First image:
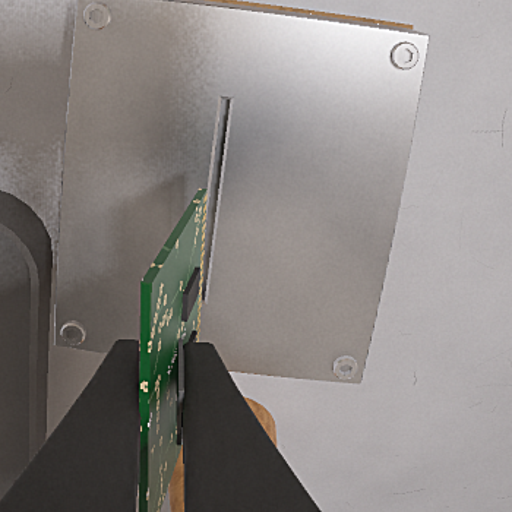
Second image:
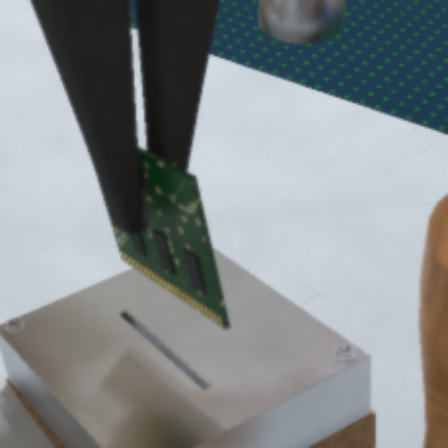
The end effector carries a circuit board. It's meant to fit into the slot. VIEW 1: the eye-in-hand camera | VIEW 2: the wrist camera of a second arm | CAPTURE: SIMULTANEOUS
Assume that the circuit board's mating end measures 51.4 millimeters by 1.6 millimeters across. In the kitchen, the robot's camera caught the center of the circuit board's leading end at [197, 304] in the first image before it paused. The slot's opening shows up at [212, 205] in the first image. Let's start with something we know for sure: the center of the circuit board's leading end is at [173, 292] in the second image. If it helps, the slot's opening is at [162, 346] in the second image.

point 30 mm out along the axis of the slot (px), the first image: [204, 251]
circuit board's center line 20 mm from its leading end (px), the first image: [178, 349]
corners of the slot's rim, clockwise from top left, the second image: [119, 312], [124, 310], [210, 384], [204, 387]
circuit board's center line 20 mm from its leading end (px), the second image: [157, 234]
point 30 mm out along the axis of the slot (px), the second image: [148, 264]
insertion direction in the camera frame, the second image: [0.11, 0.78, 0.61]
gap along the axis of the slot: 27.1 mm
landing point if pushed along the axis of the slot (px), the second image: [184, 366]
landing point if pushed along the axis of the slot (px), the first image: [205, 256]
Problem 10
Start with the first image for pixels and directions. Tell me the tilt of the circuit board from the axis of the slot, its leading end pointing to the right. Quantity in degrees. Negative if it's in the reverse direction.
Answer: 6
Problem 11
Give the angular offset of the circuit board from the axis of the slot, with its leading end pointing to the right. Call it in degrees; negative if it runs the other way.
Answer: 6
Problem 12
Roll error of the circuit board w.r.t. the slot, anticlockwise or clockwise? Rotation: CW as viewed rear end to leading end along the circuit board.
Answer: anticlockwise
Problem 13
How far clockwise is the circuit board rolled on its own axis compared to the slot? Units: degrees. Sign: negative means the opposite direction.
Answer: -4
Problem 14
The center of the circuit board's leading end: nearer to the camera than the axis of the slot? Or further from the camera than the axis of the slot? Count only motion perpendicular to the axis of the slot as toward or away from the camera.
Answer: further
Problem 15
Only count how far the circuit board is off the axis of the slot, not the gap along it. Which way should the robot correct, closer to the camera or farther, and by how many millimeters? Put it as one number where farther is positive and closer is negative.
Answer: -13.4 mm
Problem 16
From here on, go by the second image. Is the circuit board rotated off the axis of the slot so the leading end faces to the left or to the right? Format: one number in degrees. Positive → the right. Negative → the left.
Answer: 5
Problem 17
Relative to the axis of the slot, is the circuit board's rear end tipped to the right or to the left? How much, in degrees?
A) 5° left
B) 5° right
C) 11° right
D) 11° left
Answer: A
